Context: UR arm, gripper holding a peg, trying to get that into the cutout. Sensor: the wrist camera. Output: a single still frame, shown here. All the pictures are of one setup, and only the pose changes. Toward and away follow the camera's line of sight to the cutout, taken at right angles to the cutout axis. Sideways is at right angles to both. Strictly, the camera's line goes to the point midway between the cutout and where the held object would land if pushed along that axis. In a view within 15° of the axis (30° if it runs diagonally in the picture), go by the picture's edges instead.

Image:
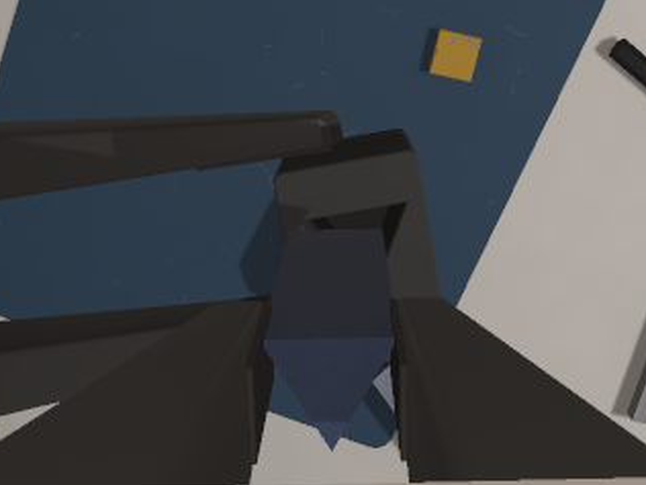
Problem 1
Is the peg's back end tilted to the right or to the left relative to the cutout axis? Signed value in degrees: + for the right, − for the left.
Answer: 0

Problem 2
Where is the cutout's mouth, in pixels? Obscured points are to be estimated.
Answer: [358, 242]

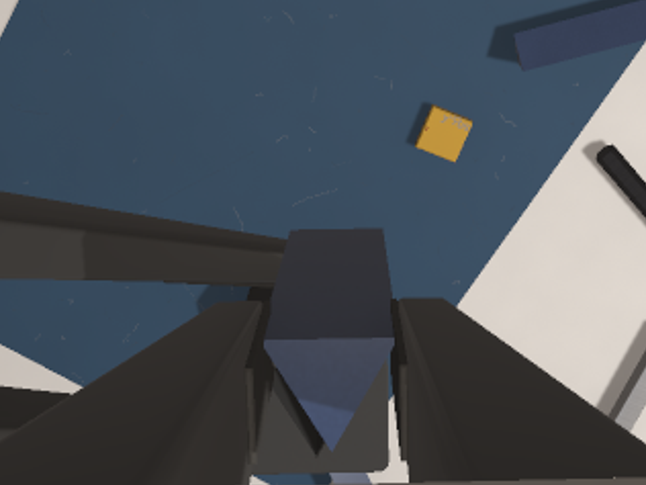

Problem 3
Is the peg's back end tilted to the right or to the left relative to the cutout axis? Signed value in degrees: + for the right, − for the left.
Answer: 0

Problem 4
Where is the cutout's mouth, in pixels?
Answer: [314, 396]

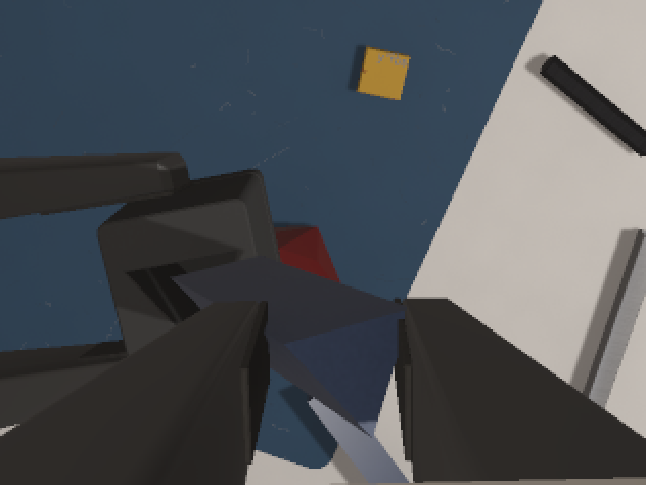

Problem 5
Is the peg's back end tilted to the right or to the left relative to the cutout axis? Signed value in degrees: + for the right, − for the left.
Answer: 14

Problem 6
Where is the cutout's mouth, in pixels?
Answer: [187, 293]

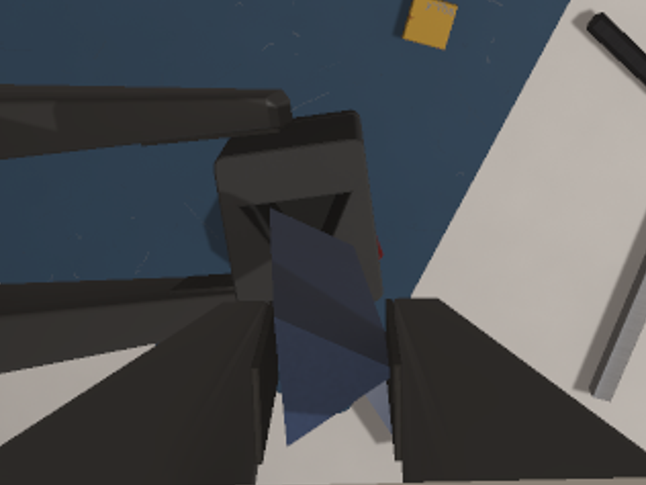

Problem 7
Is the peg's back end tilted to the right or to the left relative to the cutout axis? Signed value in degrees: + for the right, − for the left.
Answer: 4

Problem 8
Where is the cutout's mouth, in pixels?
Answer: [299, 231]

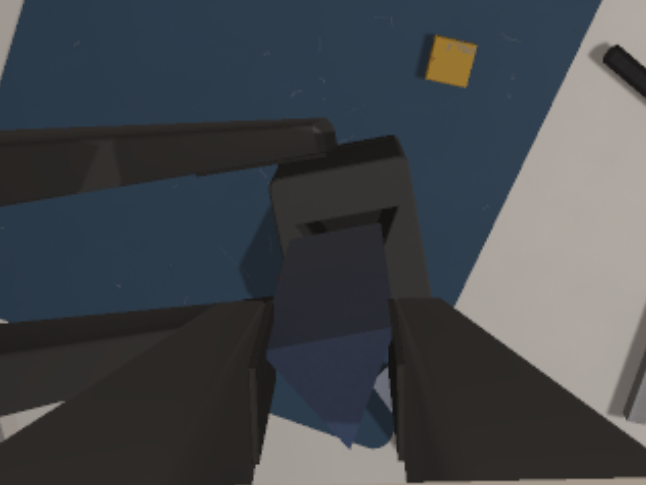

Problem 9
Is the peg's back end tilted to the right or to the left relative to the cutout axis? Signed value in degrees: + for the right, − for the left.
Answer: 0

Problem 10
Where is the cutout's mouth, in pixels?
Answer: [351, 245]

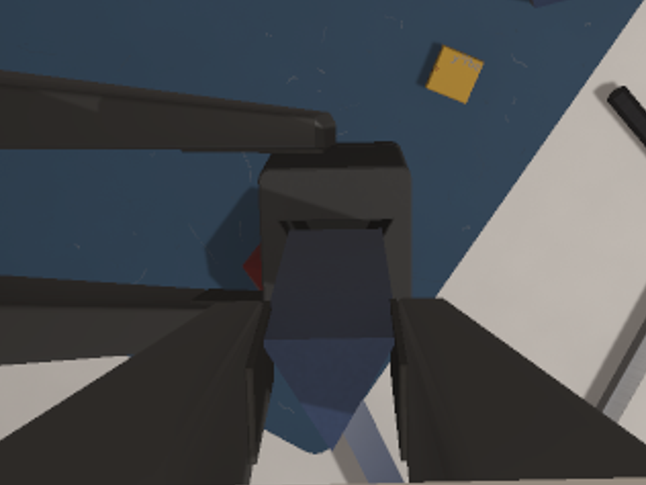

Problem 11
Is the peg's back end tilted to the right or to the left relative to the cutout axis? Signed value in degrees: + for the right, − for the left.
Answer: 0

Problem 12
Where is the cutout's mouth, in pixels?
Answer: [336, 252]

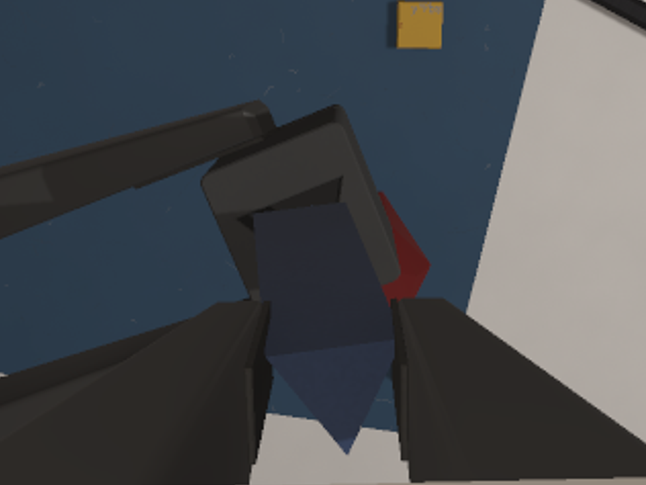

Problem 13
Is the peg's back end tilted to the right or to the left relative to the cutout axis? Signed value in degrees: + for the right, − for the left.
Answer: 6

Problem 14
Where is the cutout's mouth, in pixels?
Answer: [301, 228]
